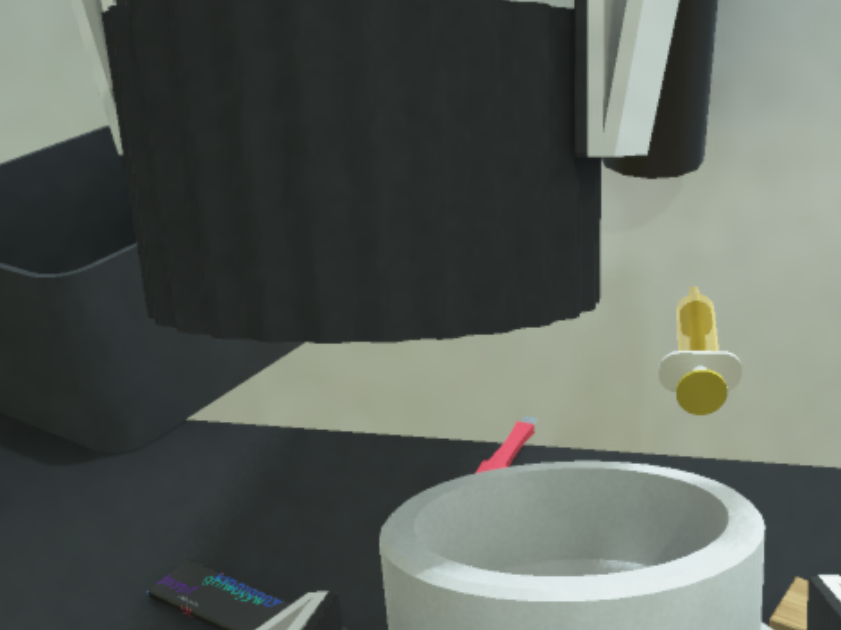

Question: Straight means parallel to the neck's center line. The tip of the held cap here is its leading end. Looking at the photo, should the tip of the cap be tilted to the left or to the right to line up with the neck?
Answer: To the right.

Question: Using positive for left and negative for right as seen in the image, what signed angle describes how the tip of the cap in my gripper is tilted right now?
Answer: 1.7°

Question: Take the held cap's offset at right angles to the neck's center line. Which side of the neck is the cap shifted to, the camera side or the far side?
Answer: The far side, 8.0 mm.

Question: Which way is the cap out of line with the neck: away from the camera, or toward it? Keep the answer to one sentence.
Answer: It is out of line away from the camera.

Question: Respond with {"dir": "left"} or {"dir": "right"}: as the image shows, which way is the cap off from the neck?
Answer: {"dir": "left"}

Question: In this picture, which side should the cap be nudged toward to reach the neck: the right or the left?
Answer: It should be nudged toward the right.

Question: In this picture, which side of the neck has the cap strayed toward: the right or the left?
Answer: It has strayed toward the left.
